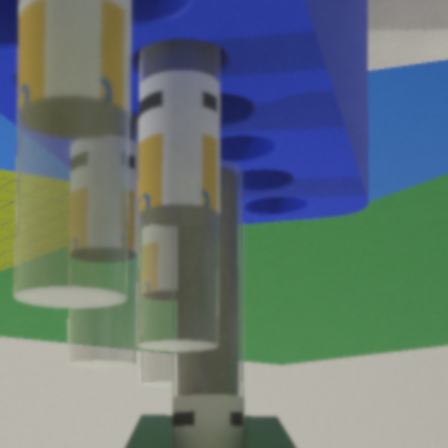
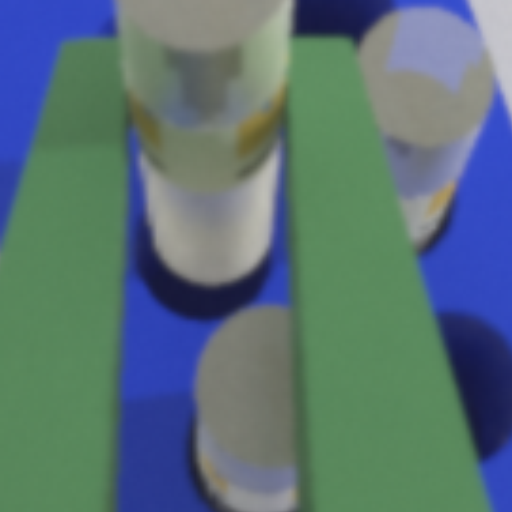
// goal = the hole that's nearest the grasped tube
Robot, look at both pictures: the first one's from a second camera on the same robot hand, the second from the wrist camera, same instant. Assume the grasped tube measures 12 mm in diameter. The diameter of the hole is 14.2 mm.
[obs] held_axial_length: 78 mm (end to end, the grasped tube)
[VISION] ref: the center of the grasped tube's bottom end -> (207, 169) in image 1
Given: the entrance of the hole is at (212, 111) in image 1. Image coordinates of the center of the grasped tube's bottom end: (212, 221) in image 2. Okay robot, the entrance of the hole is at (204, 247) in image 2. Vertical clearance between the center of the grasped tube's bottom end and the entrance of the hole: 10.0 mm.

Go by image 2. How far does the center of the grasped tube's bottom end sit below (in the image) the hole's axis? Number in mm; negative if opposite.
-0.4

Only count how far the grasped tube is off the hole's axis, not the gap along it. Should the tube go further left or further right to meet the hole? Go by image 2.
left

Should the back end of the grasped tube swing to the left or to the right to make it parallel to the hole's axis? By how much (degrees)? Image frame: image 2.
Right, 1°

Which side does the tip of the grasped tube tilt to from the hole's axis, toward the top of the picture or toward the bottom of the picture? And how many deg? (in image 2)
0°
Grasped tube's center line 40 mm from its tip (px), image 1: (208, 403)
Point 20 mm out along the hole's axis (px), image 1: (211, 226)
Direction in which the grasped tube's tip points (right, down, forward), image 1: [0.00, -1.00, 0.06]
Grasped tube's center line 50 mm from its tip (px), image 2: (206, 80)
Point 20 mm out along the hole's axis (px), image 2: (203, 203)
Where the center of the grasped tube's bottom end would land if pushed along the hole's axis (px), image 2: (212, 242)
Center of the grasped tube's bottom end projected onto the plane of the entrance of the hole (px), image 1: (208, 112)

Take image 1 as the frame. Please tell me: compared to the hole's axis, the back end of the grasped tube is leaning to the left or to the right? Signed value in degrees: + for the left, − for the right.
-1
